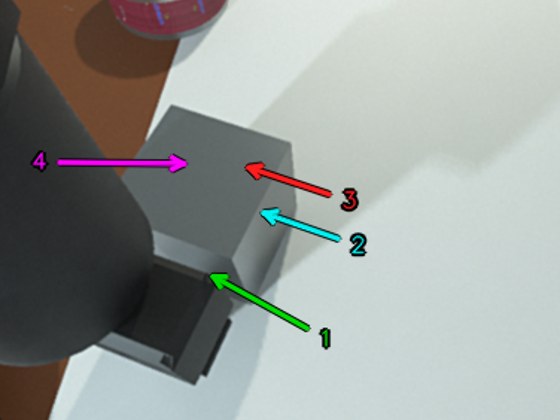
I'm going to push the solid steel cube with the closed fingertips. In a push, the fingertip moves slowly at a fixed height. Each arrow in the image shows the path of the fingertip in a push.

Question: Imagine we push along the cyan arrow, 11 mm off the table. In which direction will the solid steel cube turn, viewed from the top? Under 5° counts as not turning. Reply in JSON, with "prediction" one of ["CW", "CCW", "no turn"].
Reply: {"prediction": "CCW"}

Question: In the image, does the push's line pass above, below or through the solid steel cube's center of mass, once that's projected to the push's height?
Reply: Above it

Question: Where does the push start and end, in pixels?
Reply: From (338, 238) to (264, 213)
